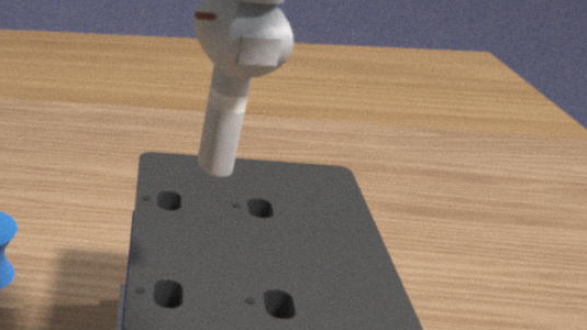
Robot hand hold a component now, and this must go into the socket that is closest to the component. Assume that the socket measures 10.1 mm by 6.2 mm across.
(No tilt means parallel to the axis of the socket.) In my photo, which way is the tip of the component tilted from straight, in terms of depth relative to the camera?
Toward the camera
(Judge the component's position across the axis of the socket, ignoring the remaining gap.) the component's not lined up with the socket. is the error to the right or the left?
to the right
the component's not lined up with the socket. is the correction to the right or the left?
to the left
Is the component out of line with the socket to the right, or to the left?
right
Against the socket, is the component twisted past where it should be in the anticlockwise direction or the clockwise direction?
anticlockwise
